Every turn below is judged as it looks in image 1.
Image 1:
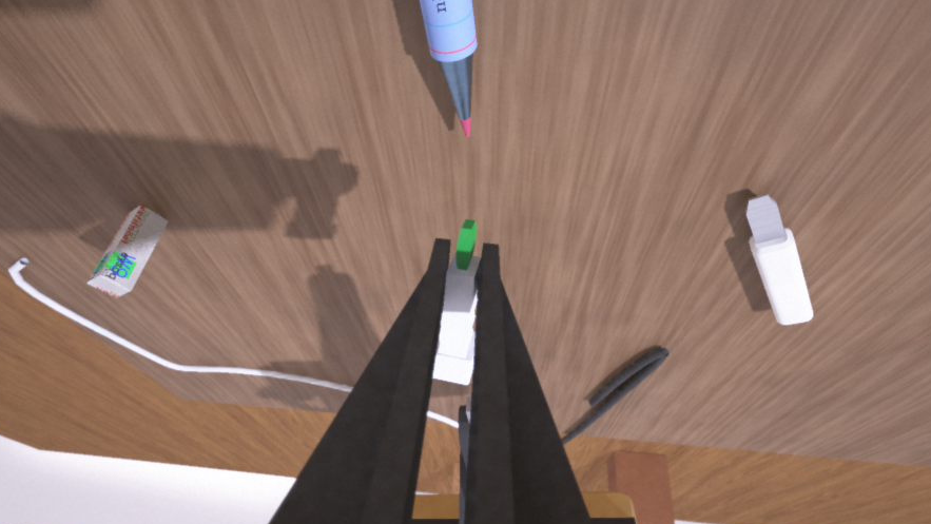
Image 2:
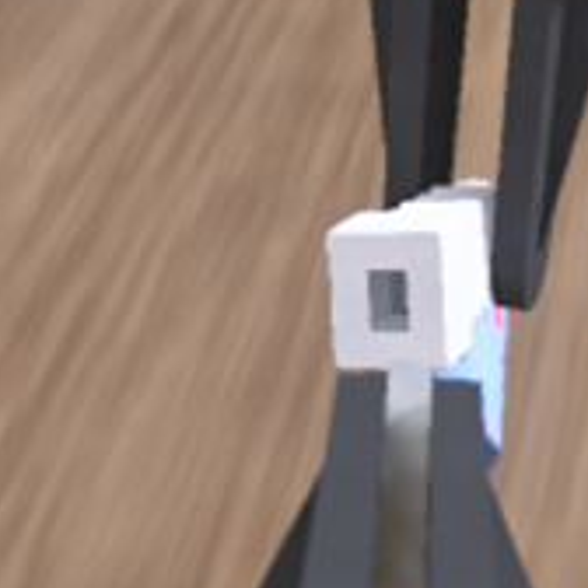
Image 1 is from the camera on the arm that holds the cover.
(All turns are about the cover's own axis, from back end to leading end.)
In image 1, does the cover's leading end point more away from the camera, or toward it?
away

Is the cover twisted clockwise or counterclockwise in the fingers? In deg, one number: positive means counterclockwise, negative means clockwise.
-8
